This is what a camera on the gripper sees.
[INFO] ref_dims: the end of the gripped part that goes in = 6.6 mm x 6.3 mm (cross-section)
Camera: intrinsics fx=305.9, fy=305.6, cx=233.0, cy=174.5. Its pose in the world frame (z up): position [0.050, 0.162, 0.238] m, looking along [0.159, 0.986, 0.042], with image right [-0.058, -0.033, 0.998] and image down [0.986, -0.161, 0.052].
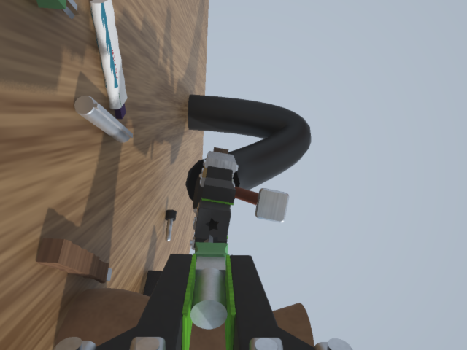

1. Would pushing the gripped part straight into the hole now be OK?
No. Twist the gripped part 7 deg clockwise, as seen from its tail end. Then push it straight in.
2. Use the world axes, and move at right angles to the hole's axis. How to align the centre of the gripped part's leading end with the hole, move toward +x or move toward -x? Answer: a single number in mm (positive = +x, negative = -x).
-0.3
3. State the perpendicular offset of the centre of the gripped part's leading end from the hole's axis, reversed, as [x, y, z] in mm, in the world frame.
[-0.3, 0.0, 0.1]
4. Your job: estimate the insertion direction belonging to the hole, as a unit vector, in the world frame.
[0.00, 1.00, -0.02]
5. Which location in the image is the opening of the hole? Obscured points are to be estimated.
(212, 224)
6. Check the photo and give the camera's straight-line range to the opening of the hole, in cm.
17.3 cm
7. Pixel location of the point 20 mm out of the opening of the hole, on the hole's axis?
(212, 238)
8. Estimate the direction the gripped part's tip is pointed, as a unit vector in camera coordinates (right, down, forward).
[-0.06, -0.16, 0.99]
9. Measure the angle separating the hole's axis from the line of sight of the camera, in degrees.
19 deg
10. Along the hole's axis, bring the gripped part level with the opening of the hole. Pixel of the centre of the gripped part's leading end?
(212, 225)
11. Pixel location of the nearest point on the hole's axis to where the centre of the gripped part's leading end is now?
(212, 239)
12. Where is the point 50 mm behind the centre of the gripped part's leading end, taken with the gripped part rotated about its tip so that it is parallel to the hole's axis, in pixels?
(209, 298)
